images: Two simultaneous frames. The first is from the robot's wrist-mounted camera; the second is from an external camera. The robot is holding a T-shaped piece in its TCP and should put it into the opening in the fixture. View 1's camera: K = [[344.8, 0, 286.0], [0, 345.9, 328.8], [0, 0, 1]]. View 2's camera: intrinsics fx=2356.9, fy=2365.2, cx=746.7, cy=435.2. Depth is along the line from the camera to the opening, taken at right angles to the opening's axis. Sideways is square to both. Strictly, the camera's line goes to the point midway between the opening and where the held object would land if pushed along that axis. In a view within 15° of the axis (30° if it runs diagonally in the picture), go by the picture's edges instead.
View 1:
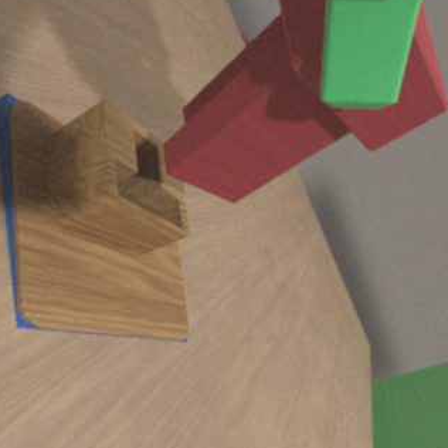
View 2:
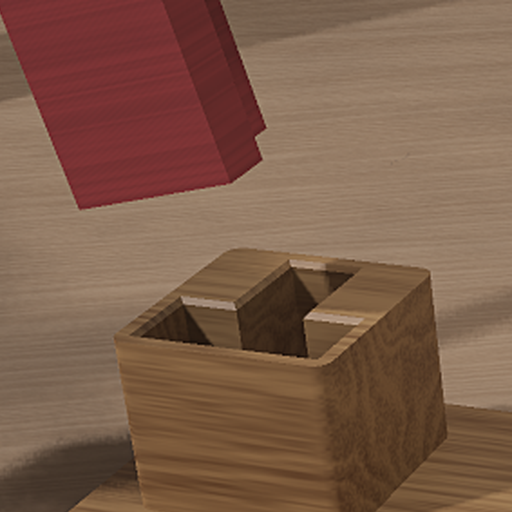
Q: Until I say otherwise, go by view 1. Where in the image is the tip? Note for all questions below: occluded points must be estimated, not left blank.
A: (198, 152)

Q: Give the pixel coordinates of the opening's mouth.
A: (151, 174)

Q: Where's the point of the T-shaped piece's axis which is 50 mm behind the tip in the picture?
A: (308, 62)

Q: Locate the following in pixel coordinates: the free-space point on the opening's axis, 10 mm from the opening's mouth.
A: (170, 165)

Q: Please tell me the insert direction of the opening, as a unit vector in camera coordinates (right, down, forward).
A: [-0.90, 0.22, 0.37]

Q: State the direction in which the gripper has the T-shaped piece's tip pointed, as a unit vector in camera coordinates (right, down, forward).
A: [-0.78, 0.22, 0.58]

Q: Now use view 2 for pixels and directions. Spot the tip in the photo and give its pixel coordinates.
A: (201, 163)

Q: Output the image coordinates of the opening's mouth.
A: (275, 303)

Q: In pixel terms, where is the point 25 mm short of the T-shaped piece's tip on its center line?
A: (148, 25)

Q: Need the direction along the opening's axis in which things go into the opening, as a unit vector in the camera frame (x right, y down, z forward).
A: [0.04, 0.89, 0.46]

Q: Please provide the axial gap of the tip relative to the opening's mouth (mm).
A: 28.6 mm

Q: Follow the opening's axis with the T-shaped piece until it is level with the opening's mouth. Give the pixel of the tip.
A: (224, 314)

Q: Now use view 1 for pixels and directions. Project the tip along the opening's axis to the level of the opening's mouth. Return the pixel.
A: (140, 180)

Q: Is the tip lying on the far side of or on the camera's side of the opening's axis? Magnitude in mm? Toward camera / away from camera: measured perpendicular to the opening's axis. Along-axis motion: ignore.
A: Camera's side, 9.4 mm

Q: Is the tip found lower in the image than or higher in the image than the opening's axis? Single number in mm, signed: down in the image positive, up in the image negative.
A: 0.2

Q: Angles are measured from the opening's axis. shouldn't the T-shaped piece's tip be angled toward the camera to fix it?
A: yes

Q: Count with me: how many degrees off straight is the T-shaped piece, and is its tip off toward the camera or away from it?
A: 11 degrees, away from the camera.

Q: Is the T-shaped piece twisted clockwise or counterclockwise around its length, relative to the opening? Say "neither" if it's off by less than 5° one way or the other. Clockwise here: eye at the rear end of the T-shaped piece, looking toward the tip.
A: neither

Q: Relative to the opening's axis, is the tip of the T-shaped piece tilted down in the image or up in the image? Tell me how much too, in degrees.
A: Down, 9°

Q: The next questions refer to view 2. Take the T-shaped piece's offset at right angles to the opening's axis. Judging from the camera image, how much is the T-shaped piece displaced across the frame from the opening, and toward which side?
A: 9.2 mm toward the left
